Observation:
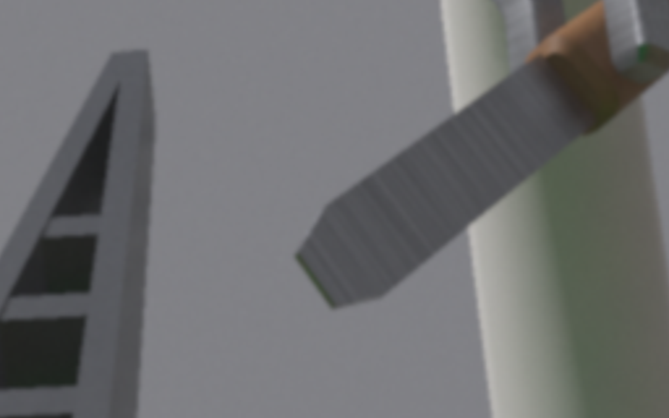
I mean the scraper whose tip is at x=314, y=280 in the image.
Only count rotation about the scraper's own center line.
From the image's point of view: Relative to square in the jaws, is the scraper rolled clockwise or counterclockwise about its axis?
counterclockwise
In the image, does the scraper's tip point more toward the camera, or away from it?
toward
